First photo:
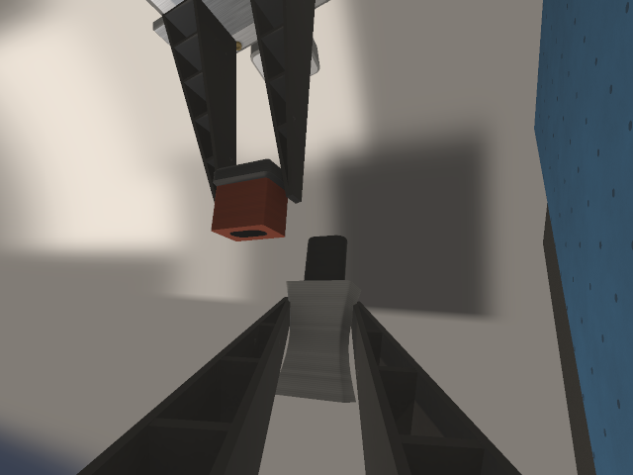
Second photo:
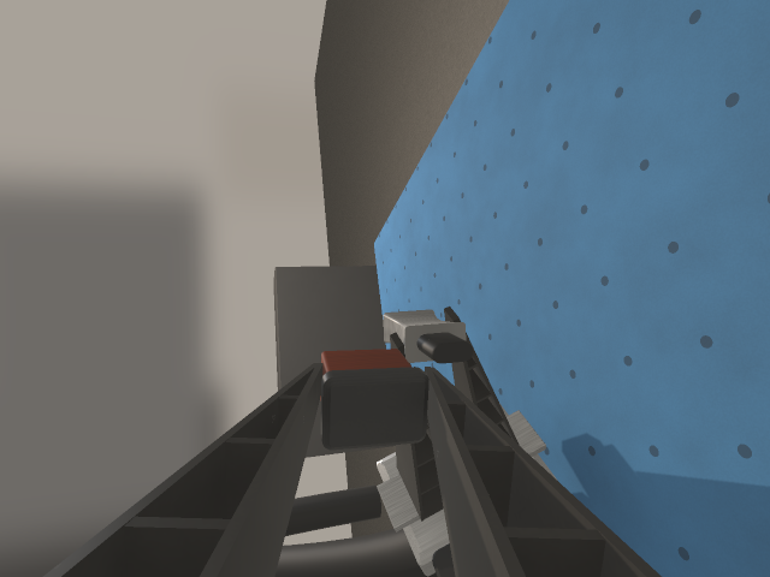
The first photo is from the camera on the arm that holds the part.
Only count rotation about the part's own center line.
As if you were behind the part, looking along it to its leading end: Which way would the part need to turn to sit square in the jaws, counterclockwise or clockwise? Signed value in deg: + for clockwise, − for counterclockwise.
22

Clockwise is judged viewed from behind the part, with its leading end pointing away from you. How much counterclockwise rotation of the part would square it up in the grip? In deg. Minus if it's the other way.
-22
